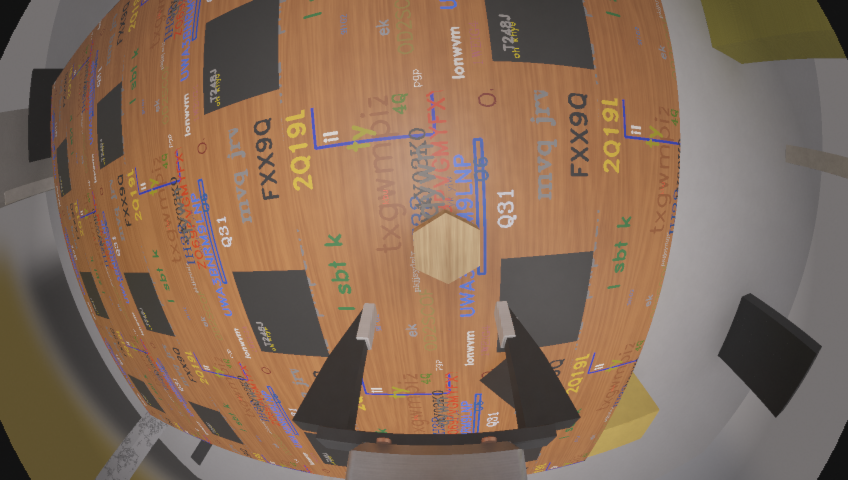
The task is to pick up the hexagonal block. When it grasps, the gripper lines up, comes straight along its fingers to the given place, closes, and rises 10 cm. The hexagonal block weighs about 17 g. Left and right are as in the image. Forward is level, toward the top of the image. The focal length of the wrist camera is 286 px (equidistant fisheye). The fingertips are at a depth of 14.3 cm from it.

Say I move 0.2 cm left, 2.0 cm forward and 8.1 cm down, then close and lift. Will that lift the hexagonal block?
No

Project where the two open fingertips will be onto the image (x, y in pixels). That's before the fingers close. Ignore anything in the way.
(391, 228) and (473, 227)

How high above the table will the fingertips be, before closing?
0.9 cm

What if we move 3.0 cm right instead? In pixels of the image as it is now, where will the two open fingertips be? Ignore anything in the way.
(433, 310) and (547, 305)

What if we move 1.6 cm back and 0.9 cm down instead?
(381, 324) and (488, 323)

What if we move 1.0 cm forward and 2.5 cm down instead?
(383, 271) and (488, 269)
